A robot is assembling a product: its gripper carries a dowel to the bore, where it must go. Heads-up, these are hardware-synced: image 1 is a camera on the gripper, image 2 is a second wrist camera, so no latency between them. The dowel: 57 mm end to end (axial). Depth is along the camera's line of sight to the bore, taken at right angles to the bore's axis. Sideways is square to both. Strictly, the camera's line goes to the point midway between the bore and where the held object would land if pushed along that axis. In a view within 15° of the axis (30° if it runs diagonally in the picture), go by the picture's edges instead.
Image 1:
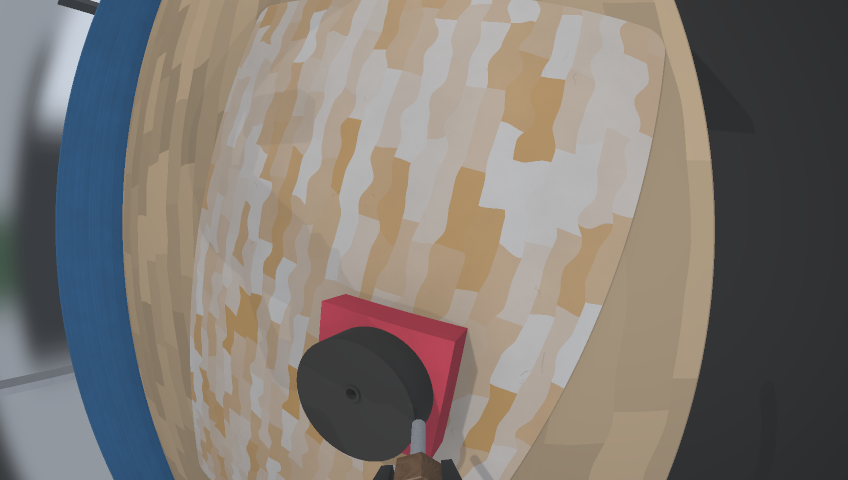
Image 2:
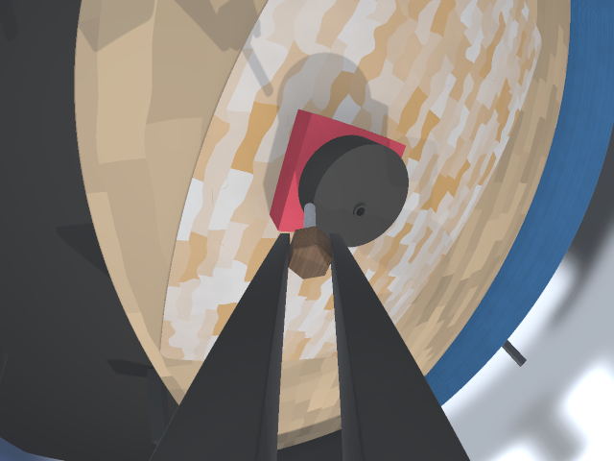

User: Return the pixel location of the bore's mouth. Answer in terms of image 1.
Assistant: (351, 394)

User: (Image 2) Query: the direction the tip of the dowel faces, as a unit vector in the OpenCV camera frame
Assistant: [0.00, -0.52, 0.85]

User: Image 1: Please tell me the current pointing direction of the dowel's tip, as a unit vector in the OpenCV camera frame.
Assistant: [0.00, 0.00, 1.00]

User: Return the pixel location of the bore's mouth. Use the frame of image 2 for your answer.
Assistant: (360, 211)

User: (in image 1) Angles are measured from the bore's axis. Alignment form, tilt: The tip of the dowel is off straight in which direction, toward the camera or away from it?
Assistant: The tip is off straight by 16° away from the camera.

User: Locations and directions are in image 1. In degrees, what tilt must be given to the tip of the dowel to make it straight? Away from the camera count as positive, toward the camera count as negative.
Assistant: -16°

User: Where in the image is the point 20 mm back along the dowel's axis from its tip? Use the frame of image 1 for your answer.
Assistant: (418, 445)

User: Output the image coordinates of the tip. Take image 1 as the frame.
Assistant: (418, 424)

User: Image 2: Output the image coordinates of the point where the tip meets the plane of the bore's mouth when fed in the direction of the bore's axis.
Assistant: (307, 205)

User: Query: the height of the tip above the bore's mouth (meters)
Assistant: 0.0037

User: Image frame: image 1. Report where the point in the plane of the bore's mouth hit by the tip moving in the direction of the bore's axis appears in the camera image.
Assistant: (421, 421)

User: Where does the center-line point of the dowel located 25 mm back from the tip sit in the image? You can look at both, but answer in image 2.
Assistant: (309, 228)

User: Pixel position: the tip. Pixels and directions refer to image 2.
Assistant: (309, 207)

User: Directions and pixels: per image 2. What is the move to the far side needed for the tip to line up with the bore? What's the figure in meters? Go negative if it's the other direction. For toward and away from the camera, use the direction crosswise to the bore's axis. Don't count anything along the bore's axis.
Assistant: 0.0380

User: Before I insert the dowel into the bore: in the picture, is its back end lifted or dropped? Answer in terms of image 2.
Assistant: Dropped

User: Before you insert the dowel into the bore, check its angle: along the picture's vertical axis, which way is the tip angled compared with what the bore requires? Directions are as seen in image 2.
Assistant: Up
